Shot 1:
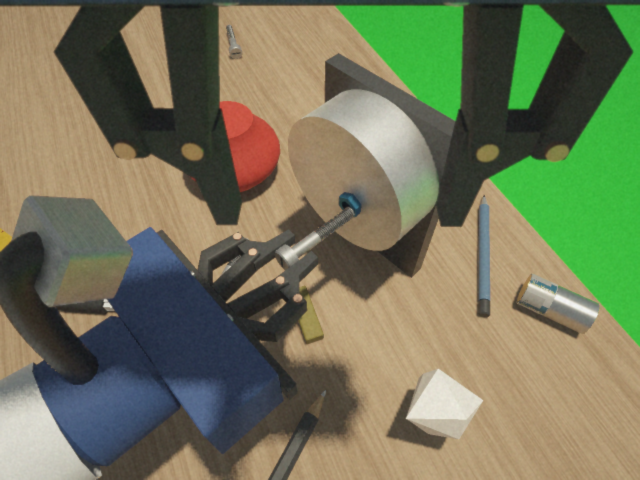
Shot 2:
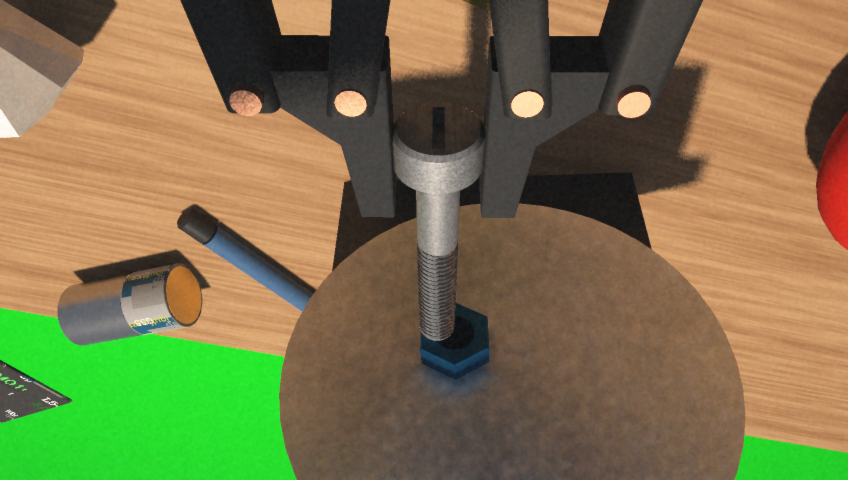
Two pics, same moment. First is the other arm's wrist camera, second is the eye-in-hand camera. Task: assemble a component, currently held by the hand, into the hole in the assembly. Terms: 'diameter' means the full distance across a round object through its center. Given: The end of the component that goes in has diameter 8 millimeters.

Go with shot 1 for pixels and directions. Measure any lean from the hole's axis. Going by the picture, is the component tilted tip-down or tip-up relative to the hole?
tip-down
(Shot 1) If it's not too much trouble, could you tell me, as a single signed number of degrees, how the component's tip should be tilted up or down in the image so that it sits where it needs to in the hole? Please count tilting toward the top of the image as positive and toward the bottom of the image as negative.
+3°
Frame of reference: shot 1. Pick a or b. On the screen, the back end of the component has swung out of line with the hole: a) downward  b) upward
b
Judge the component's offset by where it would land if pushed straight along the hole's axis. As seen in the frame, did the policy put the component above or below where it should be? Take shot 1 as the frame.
Below
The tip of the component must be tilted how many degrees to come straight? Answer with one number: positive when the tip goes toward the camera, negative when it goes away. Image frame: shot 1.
-2°
